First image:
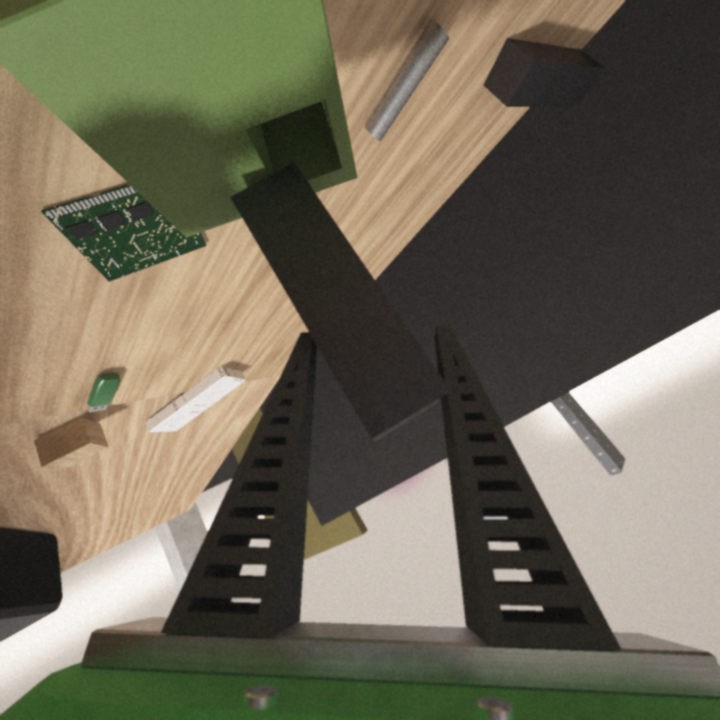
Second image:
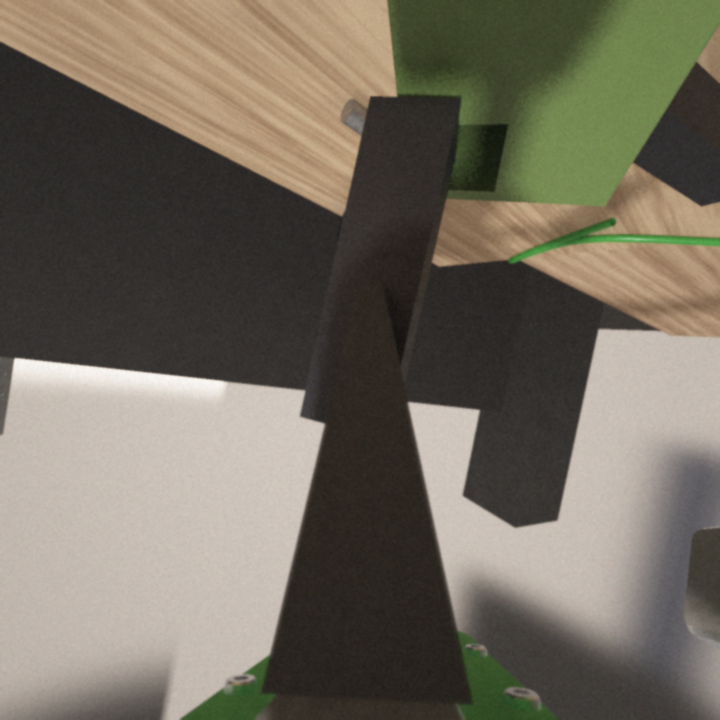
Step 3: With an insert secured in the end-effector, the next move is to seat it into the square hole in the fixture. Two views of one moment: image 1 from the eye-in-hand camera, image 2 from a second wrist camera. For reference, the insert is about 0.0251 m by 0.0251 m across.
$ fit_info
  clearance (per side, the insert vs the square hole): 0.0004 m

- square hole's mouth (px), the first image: (298, 150)
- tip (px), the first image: (274, 204)
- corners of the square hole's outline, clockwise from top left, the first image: (244, 129), (325, 99), (342, 168), (277, 191)
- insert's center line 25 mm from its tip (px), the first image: (305, 254)
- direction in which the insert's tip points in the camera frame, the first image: [-0.51, -0.82, 0.26]
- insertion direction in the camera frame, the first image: [-0.26, -0.93, 0.27]
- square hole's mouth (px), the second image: (460, 161)
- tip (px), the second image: (416, 129)
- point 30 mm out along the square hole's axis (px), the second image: (443, 234)
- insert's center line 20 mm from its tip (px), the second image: (402, 193)
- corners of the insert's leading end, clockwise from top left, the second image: (370, 95), (461, 98), (455, 158), (383, 153)
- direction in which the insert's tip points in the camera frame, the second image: [0.22, -0.98, -0.02]
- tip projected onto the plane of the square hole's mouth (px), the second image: (420, 117)
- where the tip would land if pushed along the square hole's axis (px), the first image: (271, 194)

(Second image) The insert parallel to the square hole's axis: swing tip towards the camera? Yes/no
no

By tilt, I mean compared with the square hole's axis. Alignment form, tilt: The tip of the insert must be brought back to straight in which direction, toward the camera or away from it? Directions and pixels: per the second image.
The tip must be brought back 15° away from the camera.

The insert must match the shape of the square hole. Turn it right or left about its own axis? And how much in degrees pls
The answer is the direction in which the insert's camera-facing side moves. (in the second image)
3° left

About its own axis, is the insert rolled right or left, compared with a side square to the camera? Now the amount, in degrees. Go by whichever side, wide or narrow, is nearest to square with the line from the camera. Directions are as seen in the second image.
12° left

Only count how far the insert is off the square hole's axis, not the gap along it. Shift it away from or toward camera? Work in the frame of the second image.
Away

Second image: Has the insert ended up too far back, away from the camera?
No
